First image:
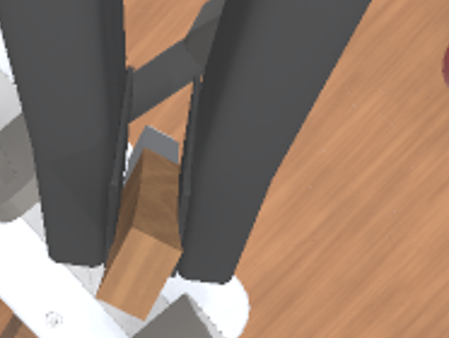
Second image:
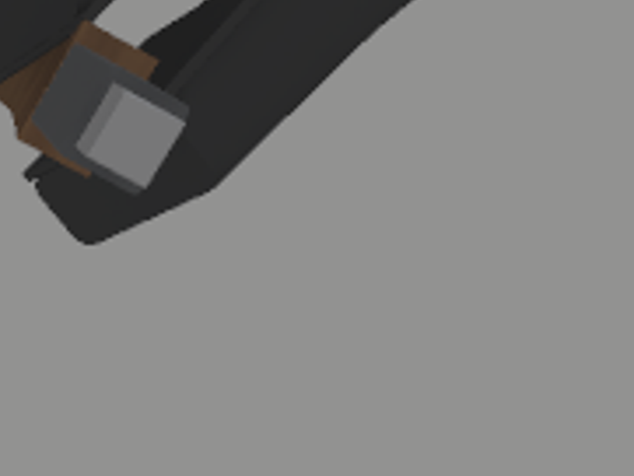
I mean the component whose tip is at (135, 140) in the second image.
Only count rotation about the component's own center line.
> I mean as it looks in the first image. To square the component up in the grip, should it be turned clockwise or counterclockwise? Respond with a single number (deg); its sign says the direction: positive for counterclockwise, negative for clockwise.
20
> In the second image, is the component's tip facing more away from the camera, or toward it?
toward
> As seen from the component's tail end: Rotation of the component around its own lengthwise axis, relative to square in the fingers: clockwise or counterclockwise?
clockwise
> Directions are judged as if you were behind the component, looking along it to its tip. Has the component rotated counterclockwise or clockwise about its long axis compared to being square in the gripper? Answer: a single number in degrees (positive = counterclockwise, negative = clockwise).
-20
